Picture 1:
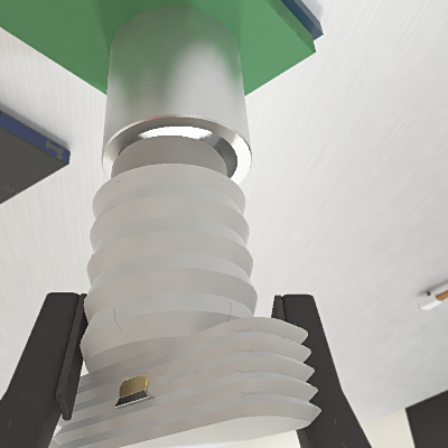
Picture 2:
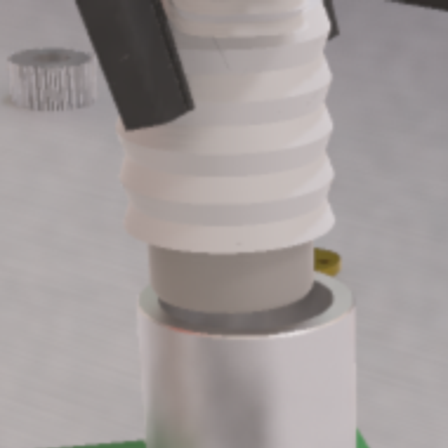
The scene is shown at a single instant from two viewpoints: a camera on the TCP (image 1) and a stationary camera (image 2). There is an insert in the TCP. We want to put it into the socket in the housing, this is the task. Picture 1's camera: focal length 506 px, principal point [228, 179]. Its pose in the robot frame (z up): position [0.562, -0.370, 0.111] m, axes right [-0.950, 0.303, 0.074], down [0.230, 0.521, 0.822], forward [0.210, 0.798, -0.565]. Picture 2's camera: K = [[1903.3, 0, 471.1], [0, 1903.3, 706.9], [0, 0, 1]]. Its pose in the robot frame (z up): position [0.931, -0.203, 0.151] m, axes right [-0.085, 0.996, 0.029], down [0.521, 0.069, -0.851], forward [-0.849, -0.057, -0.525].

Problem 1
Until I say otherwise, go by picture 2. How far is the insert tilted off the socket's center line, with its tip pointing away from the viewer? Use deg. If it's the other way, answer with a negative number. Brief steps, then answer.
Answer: If it were straight, the insert would be seen about 71° from end-on
It's seen about 72° from end-on
Its back end leans 72 - 71 = 1° away from the viewer, so its tip points toward the viewer
So: -1

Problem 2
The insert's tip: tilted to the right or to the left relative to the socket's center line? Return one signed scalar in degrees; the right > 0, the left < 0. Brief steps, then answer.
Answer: Tip at [232, 287]
30 mm back along its center line: [224, 118]
If it were straight, that would be at [226, 118]
The difference has a component of 2.1 px to the left
At about 5.84 px/mm, that's 2.1 / 5.84 = 0.4 mm
Its back end leans asin(0.4 / 30) = 1° that way, so its tip points to the right
So: 1

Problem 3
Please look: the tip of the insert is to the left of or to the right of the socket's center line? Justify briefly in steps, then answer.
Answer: Tip at [232, 287], socket at [246, 297]
Gap along the axis ≈ 2.4 mm
Pushed straight in, it lands at [233, 300]
Its miss has a component of 13.2 px to the left
Scale that way ≈ 5.54 px/mm
Offset = 13.2 / 5.54 = 2.4 mm
So: Left

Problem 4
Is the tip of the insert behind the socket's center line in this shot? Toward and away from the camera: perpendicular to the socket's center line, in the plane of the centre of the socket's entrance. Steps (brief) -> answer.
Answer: Picture 2: tip at [232, 287], socket at [246, 297]
Picture 1: tip at [169, 170], socket at [178, 165]
Let g be the gap along the axis, d the offset away from picture 2's camera, and s the offset to the right in picture 2
s ≈ -2.4 mm
In picture 2 it looks 1.9 mm out along the axis: 0.94 g + 0.34 d = 1.9
In picture 1 it looks -2.2 mm across the axis (right is positive): 0.84 d + 0.55 s = -2.2
Solving: g = 2.4 mm, d = -1.0 mm
So: No
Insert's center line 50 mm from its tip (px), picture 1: [173, 368]
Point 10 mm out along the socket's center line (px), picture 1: [178, 197]
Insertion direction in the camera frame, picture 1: [-0.07, -0.82, 0.56]
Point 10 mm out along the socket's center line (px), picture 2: [244, 244]
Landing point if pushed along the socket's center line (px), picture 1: [169, 162]

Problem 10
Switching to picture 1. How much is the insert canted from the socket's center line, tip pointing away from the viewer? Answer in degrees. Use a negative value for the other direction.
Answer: 1
